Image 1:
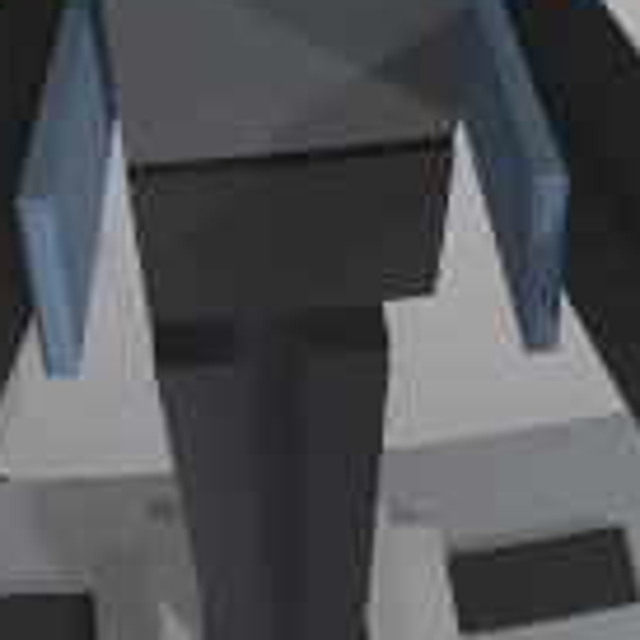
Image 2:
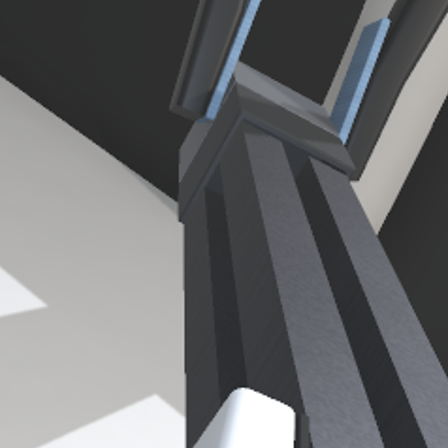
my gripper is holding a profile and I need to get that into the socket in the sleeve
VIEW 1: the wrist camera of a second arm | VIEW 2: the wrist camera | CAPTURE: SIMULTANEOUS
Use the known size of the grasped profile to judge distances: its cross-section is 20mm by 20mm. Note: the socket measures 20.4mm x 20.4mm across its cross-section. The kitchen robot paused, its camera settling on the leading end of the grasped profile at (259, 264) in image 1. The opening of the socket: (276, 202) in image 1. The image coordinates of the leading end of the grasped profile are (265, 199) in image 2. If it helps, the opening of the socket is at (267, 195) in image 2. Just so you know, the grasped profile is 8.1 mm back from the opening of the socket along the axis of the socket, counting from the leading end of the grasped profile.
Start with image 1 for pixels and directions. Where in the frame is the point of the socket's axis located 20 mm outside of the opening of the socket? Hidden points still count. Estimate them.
(278, 316)

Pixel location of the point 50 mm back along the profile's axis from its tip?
(272, 481)

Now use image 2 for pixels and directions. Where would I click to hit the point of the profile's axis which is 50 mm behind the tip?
(296, 330)

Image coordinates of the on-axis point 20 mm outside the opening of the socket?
(276, 235)

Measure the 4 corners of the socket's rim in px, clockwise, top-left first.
(243, 117), (346, 172), (289, 268), (187, 218)

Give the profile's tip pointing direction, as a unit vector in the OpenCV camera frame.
[-0.17, -0.34, 0.92]

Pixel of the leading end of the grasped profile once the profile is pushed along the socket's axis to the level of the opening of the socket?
(262, 185)

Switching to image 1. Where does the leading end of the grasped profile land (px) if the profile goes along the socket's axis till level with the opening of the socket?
(257, 215)

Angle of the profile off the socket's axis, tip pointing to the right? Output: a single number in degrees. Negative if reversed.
-0.5

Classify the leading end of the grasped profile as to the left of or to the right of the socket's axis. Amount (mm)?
Left, 1.6 mm

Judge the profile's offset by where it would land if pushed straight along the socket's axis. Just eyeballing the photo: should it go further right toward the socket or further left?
It should go further right.

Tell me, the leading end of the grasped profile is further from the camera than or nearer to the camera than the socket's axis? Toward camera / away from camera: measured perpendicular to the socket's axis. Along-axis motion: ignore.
Nearer

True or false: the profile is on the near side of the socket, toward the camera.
True

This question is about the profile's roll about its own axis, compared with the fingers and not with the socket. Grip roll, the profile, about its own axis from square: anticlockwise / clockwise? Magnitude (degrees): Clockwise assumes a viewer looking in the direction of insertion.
0.0 degrees

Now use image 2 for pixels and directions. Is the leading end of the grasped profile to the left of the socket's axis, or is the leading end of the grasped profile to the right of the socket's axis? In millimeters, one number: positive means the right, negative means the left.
-0.5
